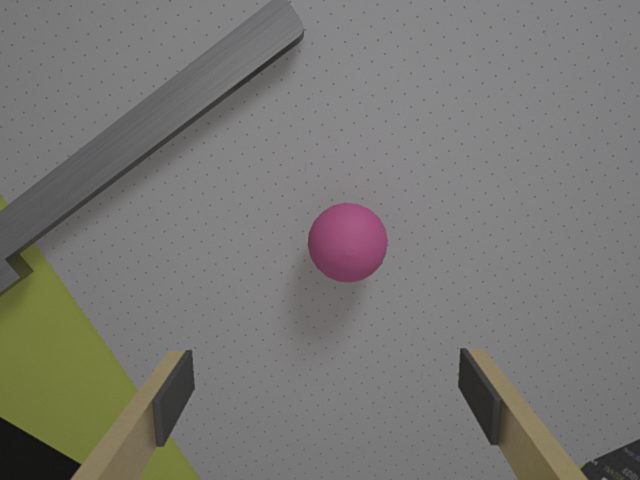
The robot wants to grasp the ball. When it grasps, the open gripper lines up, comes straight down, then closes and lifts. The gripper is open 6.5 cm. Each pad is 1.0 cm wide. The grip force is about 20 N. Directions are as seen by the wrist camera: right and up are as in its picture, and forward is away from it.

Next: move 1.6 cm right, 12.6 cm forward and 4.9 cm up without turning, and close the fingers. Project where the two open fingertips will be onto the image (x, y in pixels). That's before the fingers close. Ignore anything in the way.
(291, 208) and (413, 206)

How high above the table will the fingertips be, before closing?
3.3 cm

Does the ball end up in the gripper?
No
